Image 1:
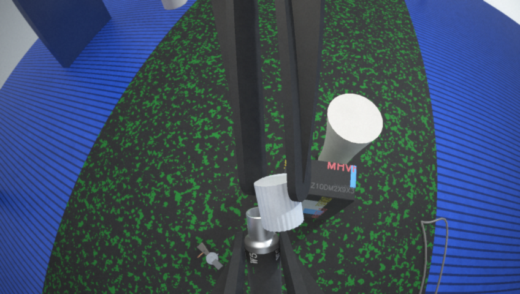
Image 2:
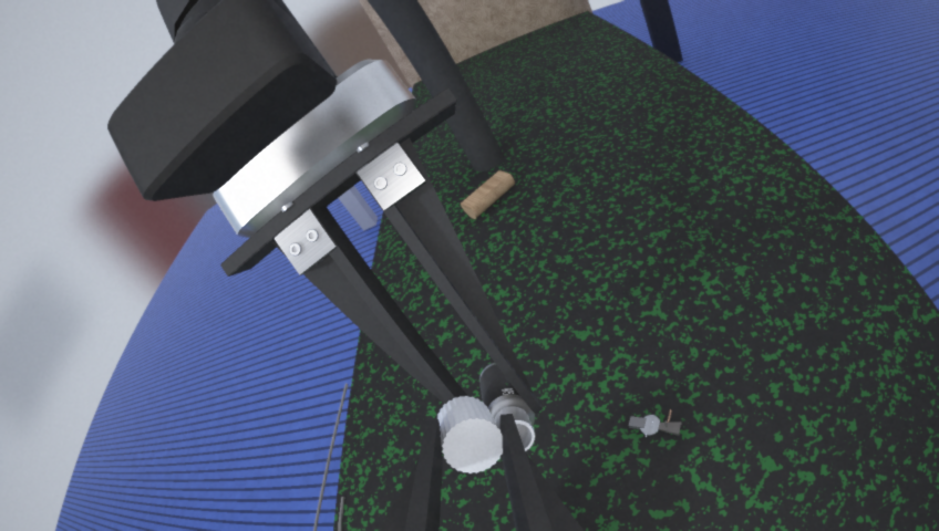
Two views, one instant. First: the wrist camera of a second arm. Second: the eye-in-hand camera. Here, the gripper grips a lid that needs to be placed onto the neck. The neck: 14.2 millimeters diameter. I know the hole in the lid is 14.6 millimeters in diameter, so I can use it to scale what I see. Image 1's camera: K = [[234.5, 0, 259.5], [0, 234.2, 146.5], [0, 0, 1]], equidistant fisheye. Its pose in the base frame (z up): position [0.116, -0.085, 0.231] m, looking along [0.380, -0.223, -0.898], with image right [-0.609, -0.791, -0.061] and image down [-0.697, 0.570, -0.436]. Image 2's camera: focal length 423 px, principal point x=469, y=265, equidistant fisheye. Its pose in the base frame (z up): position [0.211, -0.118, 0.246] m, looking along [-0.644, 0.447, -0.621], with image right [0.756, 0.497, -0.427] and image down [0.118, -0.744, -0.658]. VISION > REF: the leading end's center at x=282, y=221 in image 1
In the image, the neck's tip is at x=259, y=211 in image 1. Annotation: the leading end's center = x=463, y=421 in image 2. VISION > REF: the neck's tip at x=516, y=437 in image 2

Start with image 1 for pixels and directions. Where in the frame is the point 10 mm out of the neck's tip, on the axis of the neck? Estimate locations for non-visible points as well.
x=257, y=194
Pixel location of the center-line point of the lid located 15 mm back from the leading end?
x=277, y=191
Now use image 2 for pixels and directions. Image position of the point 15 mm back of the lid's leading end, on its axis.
x=470, y=438
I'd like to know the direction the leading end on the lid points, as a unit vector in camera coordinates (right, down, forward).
[-0.16, -0.03, 0.99]
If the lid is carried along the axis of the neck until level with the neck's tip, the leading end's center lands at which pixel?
x=463, y=418
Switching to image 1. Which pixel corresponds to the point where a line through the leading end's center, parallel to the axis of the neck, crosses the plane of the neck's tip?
x=283, y=225
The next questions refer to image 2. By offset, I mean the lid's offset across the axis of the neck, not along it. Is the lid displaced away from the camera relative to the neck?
No
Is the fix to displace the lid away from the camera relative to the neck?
Yes
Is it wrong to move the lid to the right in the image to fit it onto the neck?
No
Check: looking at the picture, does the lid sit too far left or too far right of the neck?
Too far left
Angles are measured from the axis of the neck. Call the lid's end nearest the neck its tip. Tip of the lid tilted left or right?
Left
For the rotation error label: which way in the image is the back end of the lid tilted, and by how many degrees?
Right, 7.5°
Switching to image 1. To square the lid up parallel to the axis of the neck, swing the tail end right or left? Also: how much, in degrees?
6.5° right
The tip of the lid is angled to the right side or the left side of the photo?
It is angled to the right side.
